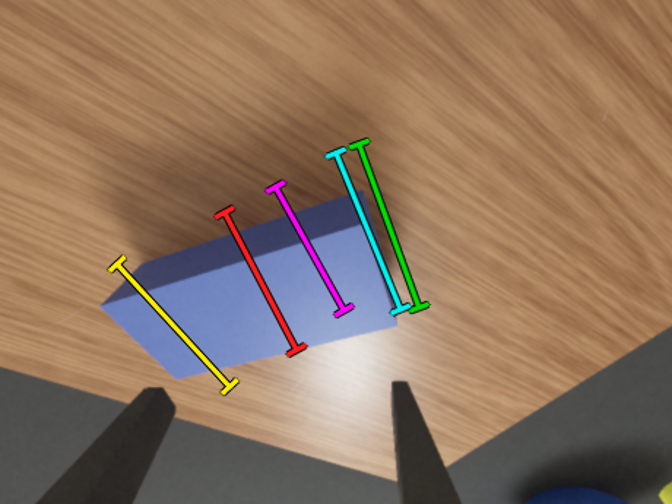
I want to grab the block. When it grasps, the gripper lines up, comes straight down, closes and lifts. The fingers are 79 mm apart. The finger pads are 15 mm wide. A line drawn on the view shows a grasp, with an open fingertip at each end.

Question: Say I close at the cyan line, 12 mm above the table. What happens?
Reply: It's held firmly, and lifts cleanly.
